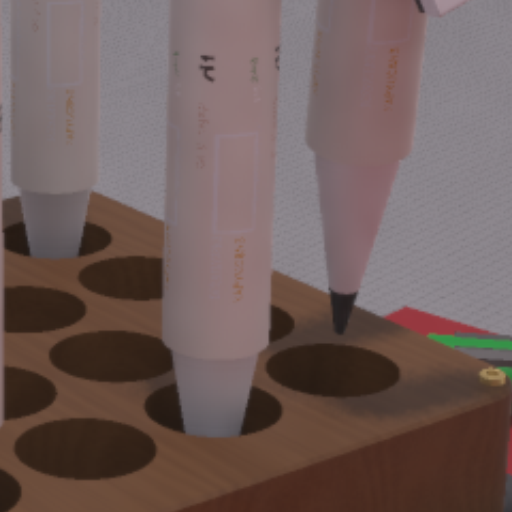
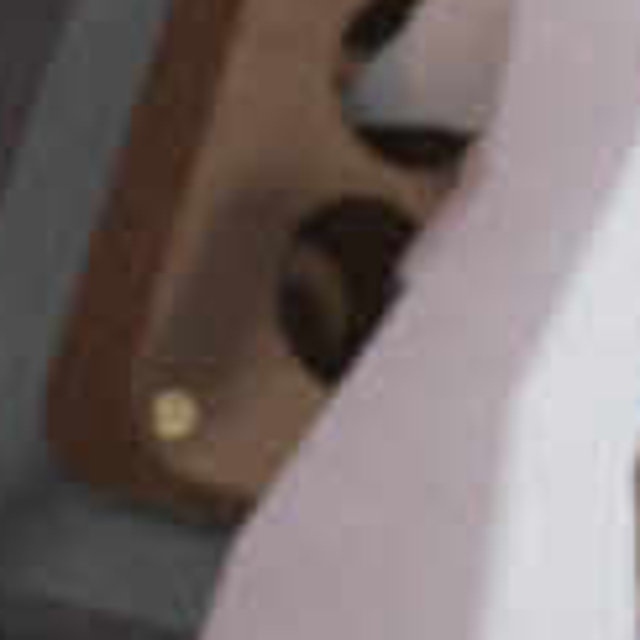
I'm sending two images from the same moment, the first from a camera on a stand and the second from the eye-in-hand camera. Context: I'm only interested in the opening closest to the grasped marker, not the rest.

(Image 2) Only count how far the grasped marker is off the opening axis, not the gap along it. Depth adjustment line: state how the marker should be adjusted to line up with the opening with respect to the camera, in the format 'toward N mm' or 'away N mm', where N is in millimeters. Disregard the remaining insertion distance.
away 0.6 mm
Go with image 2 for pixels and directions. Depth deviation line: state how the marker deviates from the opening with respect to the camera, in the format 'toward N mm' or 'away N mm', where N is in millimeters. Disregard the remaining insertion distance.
toward 0.6 mm
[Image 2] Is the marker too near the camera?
Yes
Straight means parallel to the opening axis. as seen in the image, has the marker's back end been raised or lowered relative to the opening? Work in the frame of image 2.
it's been raised.
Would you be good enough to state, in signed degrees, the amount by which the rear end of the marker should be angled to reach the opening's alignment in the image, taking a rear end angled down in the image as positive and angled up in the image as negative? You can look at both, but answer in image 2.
+8°
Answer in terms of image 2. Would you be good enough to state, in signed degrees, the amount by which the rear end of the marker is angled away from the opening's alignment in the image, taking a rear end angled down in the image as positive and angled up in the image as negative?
-8°
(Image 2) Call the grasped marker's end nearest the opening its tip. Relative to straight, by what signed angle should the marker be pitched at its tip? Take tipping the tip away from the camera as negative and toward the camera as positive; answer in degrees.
+5°
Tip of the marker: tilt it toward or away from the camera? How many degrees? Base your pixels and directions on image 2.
Toward, 5°
